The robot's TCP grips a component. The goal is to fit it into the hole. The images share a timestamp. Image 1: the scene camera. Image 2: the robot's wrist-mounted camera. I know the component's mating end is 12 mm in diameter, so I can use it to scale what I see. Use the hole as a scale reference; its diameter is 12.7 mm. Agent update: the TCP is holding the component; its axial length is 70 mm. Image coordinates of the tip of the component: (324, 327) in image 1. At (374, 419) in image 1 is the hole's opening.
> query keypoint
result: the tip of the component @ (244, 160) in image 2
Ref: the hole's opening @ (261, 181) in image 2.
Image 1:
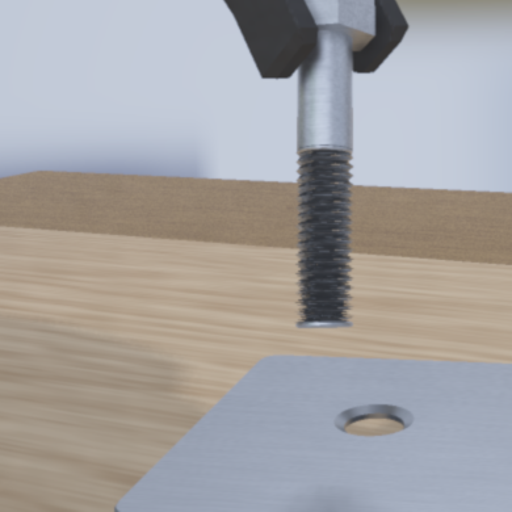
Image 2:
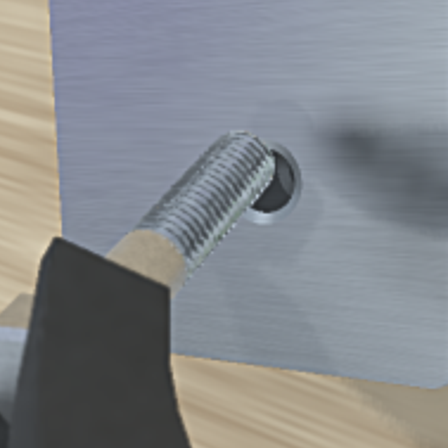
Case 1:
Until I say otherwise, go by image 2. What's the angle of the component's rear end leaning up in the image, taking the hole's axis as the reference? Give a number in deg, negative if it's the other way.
-19

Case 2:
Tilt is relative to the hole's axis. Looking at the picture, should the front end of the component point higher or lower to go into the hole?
lower

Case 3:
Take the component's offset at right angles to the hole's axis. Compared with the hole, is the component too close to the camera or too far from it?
Too close

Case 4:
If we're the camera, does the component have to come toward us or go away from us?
away from us

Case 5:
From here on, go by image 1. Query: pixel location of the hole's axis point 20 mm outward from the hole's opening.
(371, 326)

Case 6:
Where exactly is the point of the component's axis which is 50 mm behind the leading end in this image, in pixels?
(325, 86)

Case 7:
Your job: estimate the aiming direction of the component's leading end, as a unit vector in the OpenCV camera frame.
[0.02, 0.98, -0.21]

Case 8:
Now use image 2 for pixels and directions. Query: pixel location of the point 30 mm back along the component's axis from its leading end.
(168, 244)

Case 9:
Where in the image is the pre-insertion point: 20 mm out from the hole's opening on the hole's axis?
(210, 195)

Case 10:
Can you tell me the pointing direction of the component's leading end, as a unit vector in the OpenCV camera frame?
[0.51, -0.48, 0.71]

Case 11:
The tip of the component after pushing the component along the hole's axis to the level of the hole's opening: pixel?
(299, 146)

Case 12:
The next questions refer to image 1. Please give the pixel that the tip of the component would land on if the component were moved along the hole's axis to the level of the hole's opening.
(328, 431)
